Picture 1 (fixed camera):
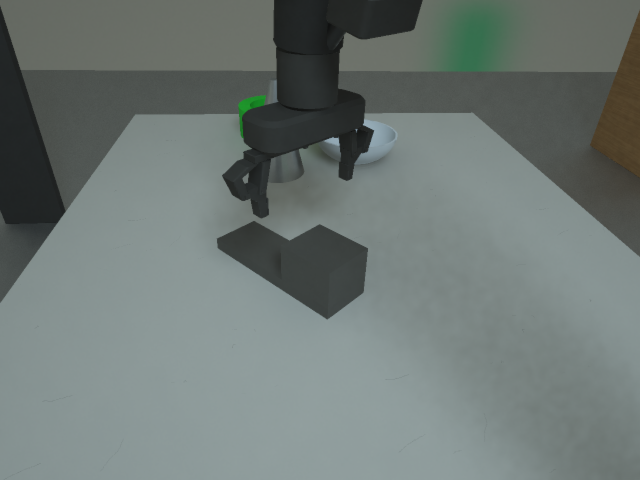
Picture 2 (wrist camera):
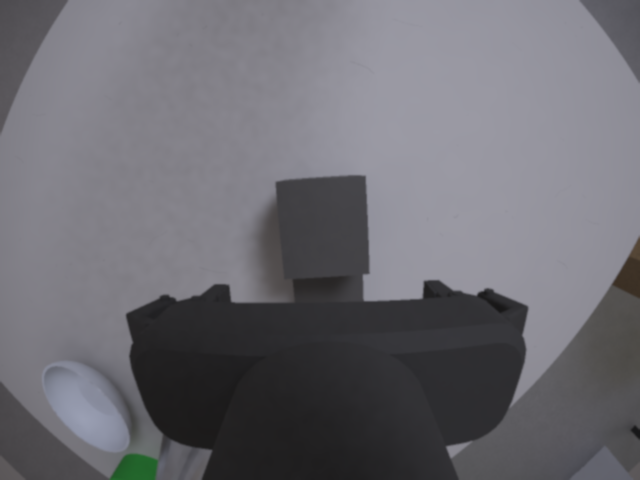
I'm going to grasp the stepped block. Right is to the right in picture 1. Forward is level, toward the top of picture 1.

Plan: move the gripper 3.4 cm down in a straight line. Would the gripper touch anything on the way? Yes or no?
No
